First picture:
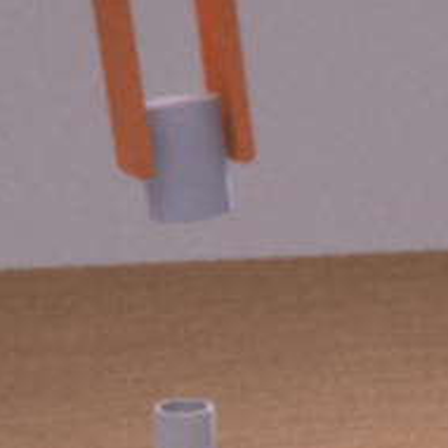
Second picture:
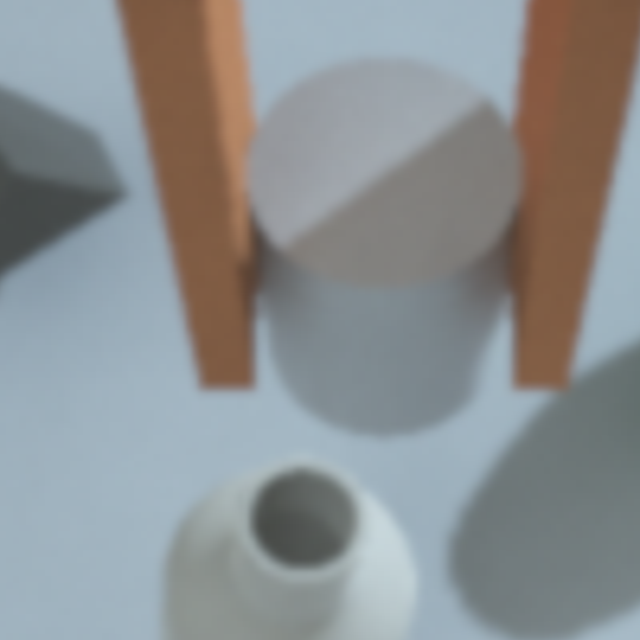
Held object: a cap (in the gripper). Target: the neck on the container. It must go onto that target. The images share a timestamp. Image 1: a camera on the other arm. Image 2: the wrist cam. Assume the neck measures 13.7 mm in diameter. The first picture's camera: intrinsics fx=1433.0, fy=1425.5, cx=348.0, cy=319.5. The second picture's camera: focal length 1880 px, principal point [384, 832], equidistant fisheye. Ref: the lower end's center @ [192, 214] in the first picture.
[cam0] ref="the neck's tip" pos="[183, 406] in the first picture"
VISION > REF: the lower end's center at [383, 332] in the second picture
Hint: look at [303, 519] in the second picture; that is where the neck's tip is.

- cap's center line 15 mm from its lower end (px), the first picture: [182, 148]
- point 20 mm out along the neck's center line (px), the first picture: [181, 321]
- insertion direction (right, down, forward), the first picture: [0.00, 0.98, 0.22]
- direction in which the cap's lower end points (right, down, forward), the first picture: [0.11, 0.96, 0.26]
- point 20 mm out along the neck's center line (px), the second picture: [319, 443]
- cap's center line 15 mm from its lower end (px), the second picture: [383, 242]
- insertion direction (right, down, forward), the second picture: [-0.12, 0.19, 0.98]
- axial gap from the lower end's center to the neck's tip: 44.1 mm
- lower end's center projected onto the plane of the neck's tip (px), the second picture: [333, 522]
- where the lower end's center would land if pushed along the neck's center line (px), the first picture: [197, 405]
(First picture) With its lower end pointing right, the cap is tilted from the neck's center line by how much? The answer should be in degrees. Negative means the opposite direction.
6
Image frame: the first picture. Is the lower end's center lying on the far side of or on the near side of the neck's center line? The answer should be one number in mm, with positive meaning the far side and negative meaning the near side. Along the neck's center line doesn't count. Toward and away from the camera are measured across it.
0.6
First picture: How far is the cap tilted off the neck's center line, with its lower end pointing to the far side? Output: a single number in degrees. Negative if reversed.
2
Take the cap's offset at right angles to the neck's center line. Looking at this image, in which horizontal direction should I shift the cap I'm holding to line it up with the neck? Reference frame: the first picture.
To the left.
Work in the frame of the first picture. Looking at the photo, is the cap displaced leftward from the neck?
No
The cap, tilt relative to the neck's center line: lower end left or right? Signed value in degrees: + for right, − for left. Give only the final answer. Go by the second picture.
7
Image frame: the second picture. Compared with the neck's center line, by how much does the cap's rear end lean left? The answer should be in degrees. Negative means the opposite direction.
7
